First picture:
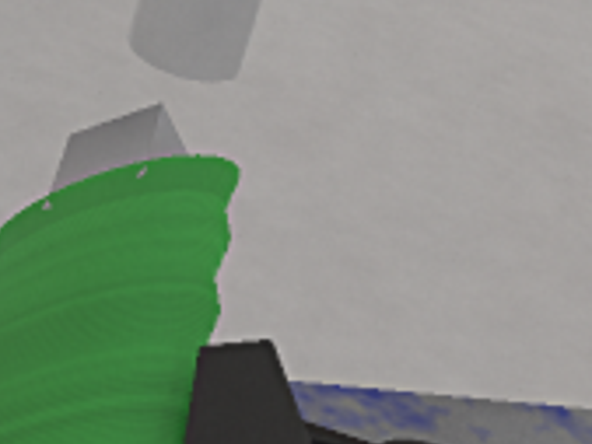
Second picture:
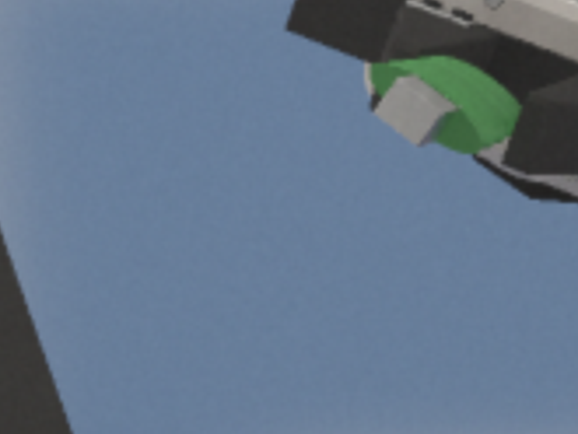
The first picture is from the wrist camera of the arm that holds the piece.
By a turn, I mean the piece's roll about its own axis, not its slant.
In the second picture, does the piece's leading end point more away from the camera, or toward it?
Toward
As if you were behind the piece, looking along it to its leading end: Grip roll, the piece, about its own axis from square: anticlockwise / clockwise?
Anticlockwise
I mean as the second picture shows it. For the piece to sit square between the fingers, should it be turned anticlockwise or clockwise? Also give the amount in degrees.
15 degrees anticlockwise
